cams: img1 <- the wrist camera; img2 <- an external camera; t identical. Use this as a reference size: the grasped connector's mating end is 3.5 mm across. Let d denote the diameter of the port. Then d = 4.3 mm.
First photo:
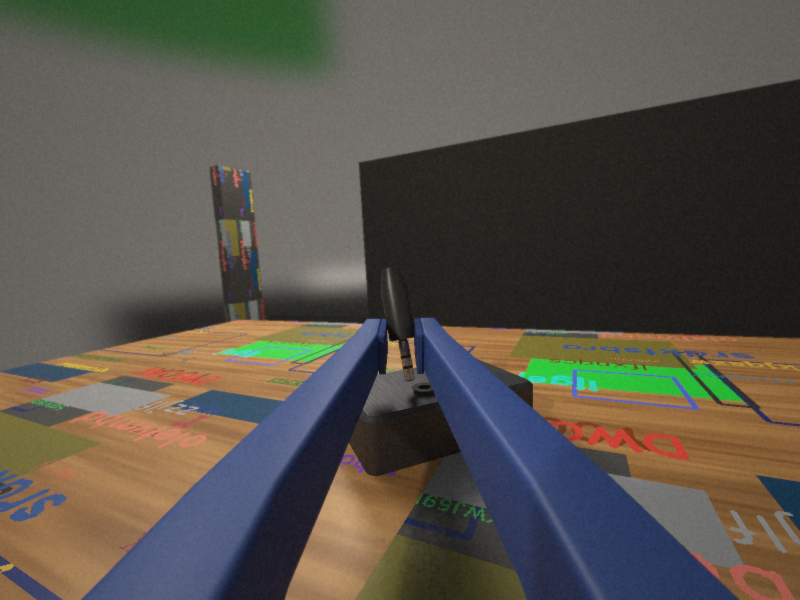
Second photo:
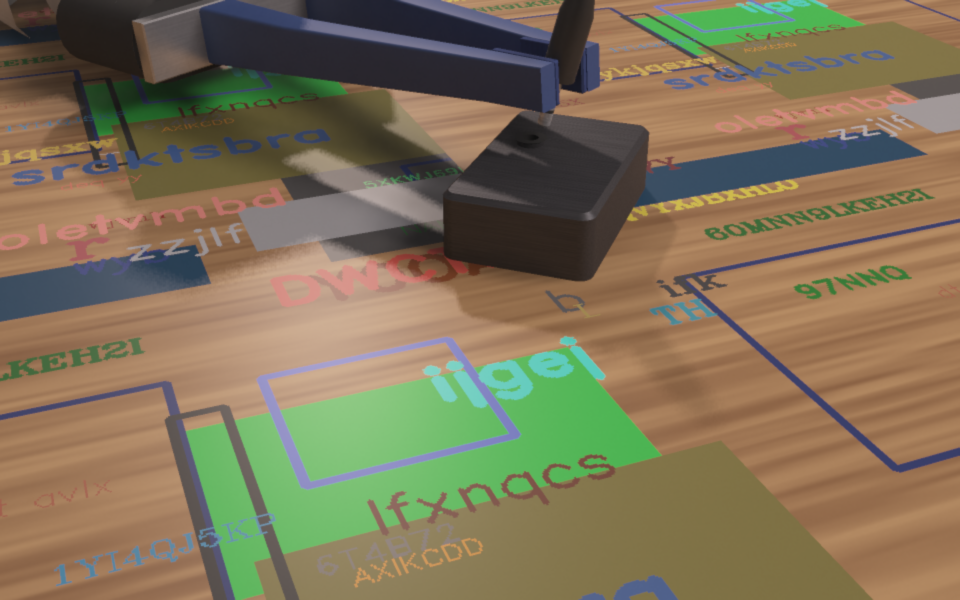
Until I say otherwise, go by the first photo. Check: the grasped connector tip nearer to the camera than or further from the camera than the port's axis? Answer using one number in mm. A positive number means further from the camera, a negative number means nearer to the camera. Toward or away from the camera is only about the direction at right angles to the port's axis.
0
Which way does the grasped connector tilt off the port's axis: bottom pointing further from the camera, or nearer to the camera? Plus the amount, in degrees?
Nearer, 12.0°
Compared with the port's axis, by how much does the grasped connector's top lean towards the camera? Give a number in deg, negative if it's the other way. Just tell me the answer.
-12.0
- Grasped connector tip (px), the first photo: (410,380)
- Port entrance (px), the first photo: (424,387)
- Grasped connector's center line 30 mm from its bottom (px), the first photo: (394,293)
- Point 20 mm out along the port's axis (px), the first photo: (421,328)
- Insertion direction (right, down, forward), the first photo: [0.05, 0.99, 0.11]
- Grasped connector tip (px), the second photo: (543,124)
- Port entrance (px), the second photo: (530,137)
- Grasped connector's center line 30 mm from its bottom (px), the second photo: (574,19)
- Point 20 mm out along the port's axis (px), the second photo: (532,64)
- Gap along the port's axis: 2 mm
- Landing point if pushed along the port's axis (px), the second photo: (542,133)
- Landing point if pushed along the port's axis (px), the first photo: (410,387)
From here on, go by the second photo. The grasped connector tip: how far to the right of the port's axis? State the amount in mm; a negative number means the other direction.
3
